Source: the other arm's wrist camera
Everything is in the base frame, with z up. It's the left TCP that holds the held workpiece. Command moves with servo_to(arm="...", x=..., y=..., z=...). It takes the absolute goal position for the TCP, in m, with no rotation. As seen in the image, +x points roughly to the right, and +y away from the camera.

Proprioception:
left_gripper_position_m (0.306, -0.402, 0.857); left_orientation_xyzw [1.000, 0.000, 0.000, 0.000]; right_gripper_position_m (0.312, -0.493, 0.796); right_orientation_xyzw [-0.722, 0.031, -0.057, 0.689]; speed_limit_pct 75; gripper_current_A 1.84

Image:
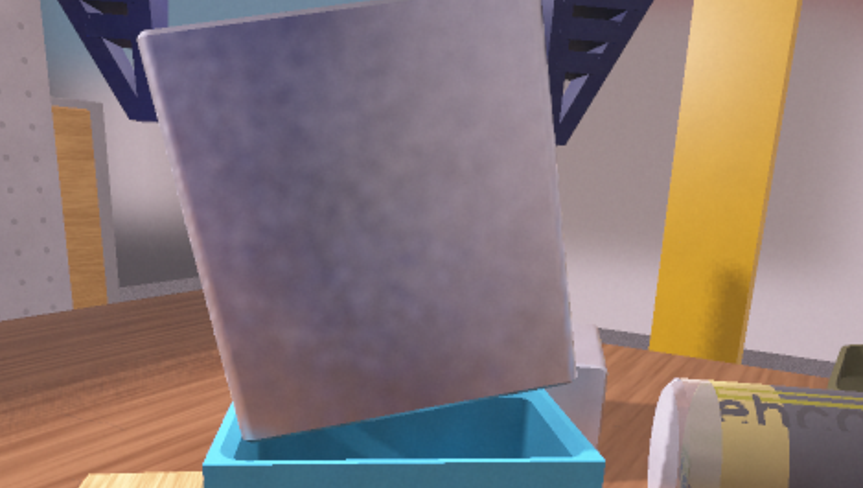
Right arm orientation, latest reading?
[-0.722, 0.031, -0.057, 0.689]

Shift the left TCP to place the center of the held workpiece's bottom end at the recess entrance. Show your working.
Now at (0.306, -0.402, 0.857)
Move by (-0.001, 0.000, -0.007)
x: 0.306 - 0.001 = 0.305
y: -0.402 + 0.000 = -0.402
z: 0.857 - 0.007 = 0.850
Final answer: servo_to(arm="left", x=0.305, y=-0.402, z=0.850)
